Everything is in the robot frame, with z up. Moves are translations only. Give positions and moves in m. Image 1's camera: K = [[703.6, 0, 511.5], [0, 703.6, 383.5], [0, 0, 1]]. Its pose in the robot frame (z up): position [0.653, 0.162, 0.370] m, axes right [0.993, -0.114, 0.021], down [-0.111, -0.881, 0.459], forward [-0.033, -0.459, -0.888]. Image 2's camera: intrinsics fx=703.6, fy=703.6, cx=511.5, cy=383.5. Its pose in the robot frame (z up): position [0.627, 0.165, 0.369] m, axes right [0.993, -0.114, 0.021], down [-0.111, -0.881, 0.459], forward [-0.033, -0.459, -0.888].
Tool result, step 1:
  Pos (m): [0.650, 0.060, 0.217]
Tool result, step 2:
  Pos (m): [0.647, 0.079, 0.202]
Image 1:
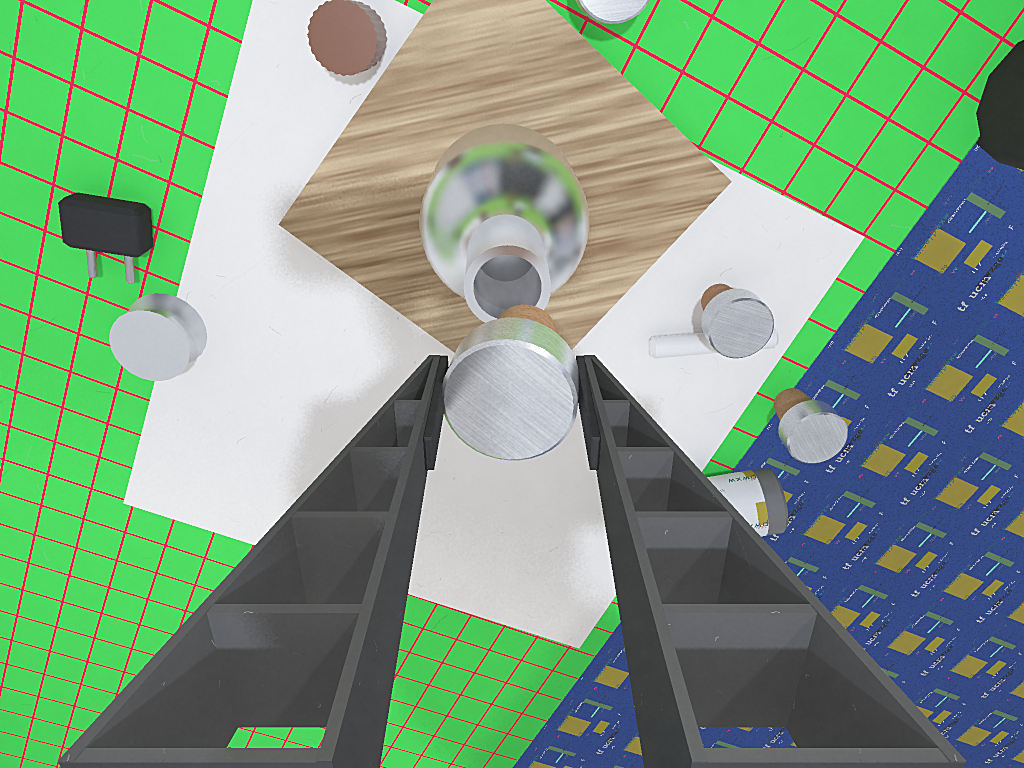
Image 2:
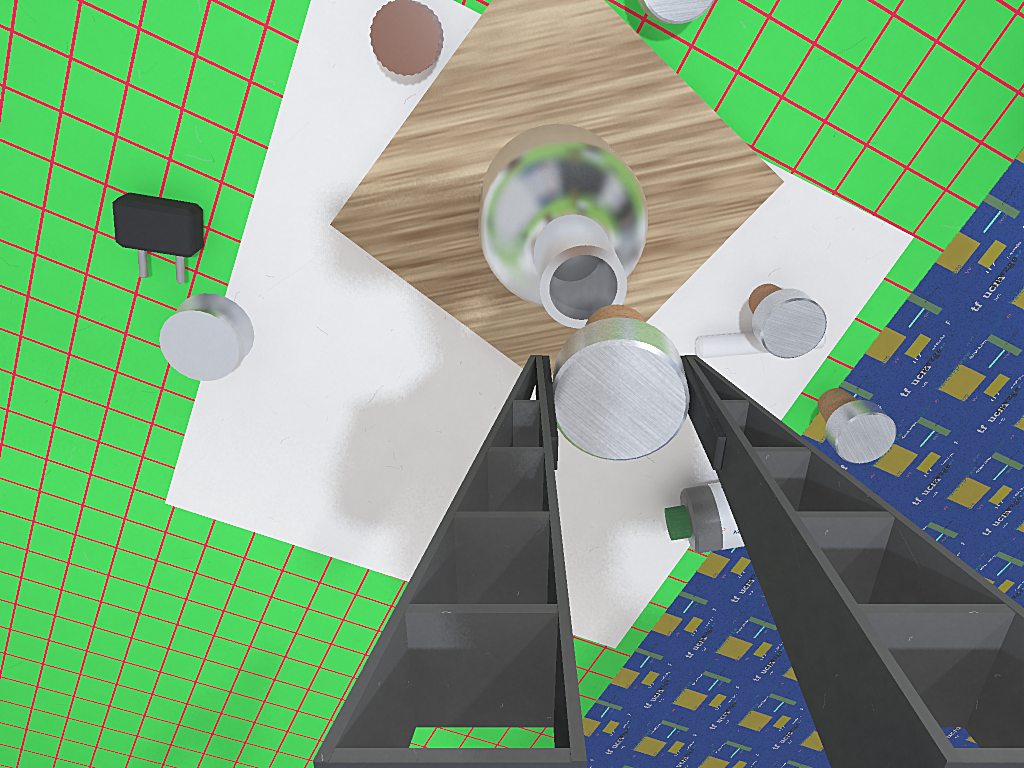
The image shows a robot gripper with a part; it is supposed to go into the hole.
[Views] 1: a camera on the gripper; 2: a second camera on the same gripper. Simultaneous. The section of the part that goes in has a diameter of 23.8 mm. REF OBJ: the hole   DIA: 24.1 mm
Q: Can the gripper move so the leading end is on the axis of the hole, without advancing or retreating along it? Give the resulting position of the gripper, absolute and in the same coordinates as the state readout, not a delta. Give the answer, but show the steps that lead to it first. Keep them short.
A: Now at [0.647, 0.079, 0.202]
Move by [-0.005, -0.001, 0.000]
x: 0.647 - 0.005 = 0.642
y: 0.079 - 0.001 = 0.078
z: 0.202 + 0.000 = 0.202
So: [0.642, 0.078, 0.202]
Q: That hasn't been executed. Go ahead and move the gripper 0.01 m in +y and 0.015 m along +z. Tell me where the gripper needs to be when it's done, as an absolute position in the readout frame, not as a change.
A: [0.647, 0.089, 0.217]
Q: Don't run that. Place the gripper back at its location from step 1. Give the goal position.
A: [0.650, 0.060, 0.217]
